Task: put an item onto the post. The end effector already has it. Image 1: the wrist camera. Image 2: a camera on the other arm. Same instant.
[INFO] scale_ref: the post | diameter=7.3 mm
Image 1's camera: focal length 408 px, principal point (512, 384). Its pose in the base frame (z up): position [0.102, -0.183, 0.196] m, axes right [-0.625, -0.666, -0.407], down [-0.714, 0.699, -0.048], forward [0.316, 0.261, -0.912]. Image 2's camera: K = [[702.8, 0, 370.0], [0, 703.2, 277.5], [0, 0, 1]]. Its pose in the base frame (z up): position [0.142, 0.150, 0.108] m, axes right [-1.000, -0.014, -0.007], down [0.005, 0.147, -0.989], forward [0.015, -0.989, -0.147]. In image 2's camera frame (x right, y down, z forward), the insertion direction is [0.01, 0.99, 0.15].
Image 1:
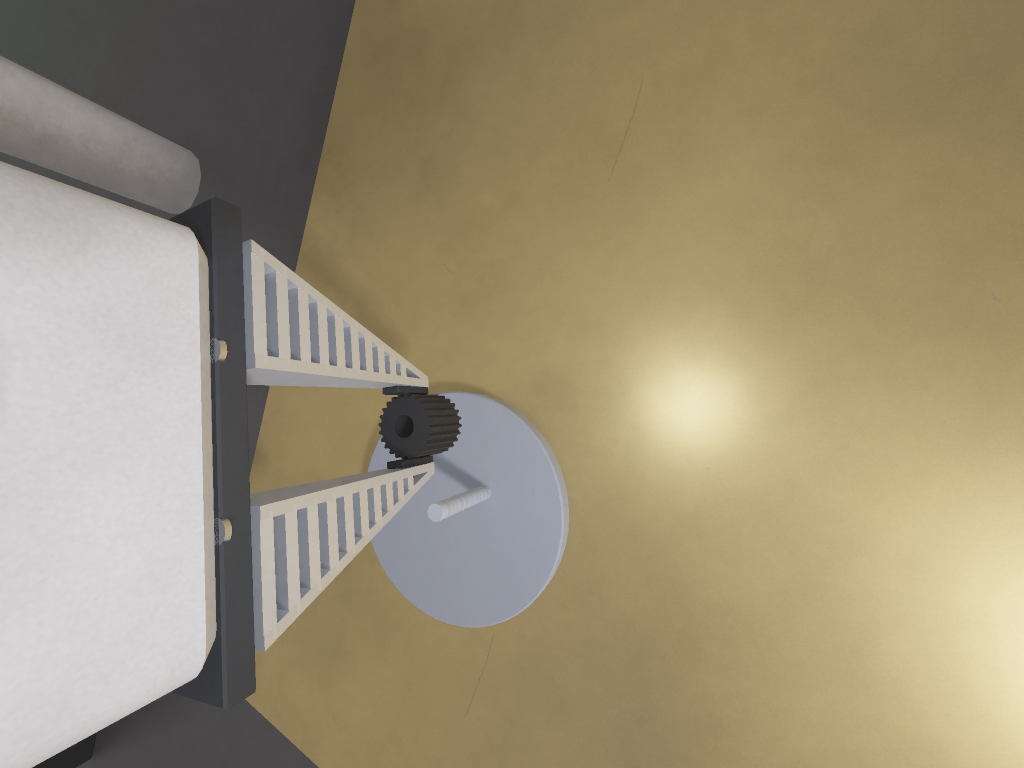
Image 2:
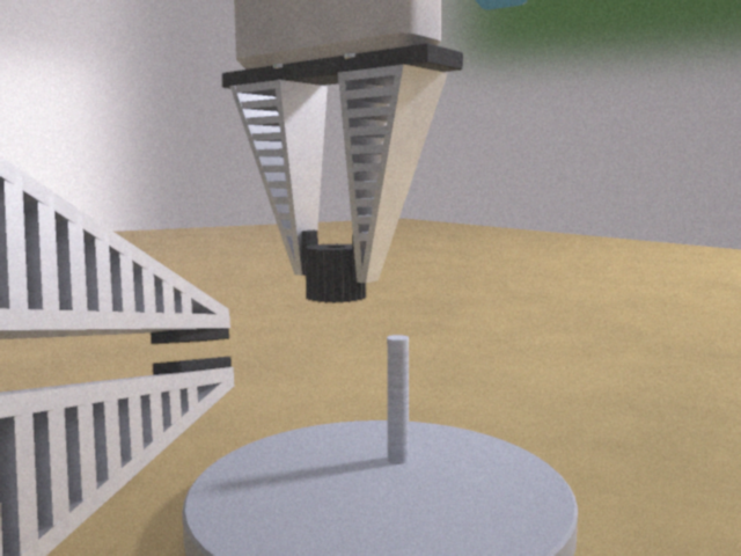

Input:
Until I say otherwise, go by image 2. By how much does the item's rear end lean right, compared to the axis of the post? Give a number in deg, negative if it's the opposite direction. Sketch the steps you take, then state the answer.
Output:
Leading end at (336, 297)
10 mm back along its center line: (335, 271)
If it were straight, that would be at (335, 271)
The difference has a component of 0.0 px right
At about 2.67 px/mm, that's 0.0 / 2.67 = 0.0 mm
Its rear end leans asin(0.0 / 10) = 0° that way
Answer: 0
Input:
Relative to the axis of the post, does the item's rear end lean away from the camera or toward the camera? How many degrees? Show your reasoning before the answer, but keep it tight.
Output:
If it were straight, the item would be seen about 80° from end-on
It's seen about 80° from end-on
Its rear end leans 80 - 80 = 0°
Answer: 0 degrees
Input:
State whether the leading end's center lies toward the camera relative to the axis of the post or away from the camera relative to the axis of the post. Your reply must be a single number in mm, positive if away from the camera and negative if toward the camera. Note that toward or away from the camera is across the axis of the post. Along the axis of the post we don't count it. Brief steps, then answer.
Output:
Image 2: leading end at (336, 297), post at (397, 337)
Image 1: leading end at (436, 423), post at (435, 512)
Let g be the gap along the axis, d the offset away from image 2's camera, and s the offset to the right in image 2
s ≈ -21.9 mm
In image 2 it looks 14.9 mm out along the axis: 0.97 g + 0.23 d + 0.01 s = 14.9
In image 1 it looks -11.3 mm out along the axis: 0.6 g - 0.75 d - 0.28 s = -11.3
Solving: g = 8.5 mm, d = 30.0 mm
Answer: +30.0
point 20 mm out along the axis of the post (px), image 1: (403, 525)
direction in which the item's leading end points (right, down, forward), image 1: [0.41, 0.05, 0.91]
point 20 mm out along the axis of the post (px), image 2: (397, 278)
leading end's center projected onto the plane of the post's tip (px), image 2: (336, 319)
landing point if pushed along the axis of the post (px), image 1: (448, 423)
